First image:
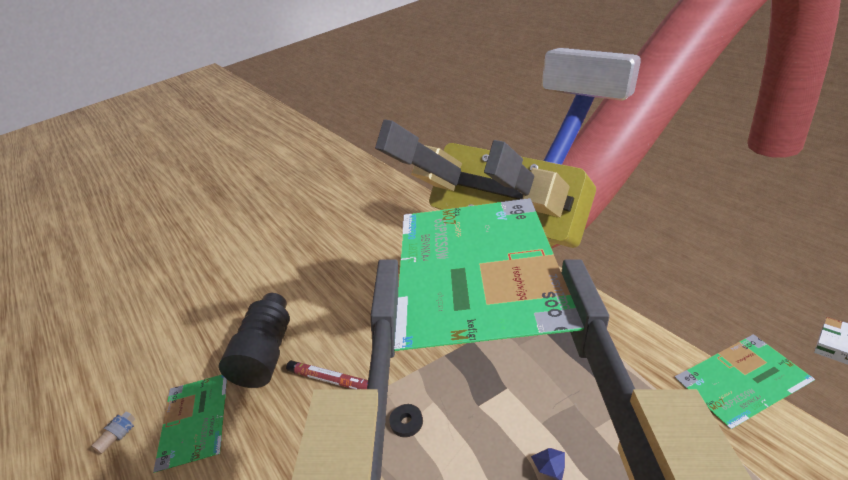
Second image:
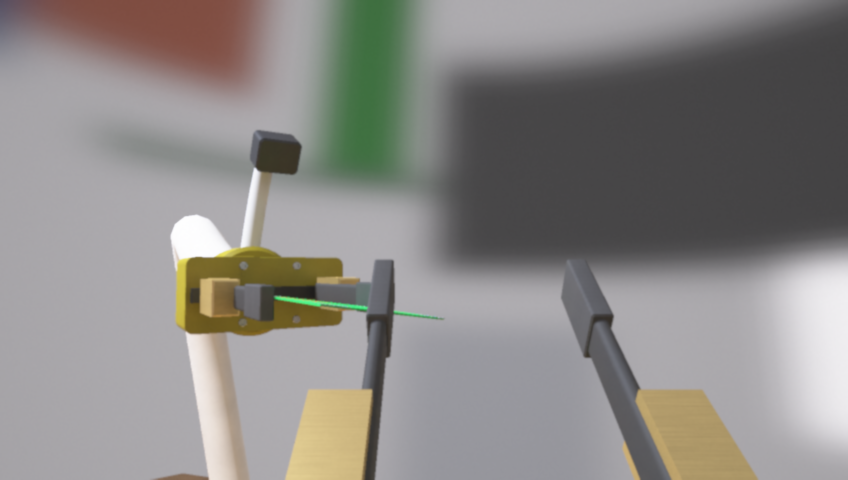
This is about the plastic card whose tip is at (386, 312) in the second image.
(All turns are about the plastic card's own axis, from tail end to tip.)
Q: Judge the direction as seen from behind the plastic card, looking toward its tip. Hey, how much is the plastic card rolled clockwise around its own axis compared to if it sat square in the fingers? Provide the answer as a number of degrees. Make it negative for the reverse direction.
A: -8.3
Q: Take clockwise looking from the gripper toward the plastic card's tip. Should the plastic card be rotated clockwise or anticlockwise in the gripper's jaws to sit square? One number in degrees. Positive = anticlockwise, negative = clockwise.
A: -8.3
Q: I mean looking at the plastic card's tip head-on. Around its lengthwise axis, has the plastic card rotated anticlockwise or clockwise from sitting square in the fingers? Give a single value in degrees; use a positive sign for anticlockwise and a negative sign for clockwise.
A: -8.3
